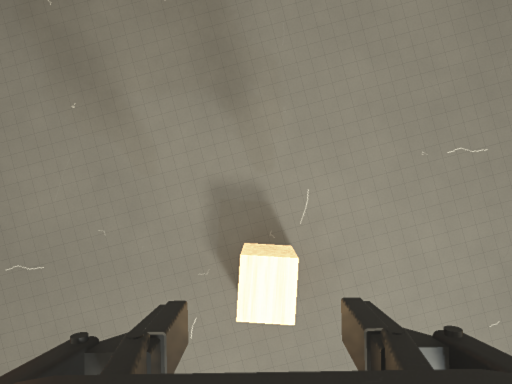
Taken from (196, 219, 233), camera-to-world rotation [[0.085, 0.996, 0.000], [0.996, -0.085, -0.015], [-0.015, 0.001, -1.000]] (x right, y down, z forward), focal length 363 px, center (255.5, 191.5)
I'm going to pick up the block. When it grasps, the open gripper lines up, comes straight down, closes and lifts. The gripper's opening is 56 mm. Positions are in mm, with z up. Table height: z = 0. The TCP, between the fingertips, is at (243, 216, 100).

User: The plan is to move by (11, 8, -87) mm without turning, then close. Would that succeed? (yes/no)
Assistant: yes

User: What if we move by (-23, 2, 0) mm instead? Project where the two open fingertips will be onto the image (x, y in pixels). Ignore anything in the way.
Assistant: (189, 260) and (342, 257)

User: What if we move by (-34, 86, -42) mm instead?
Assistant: (377, 206) and (495, 204)
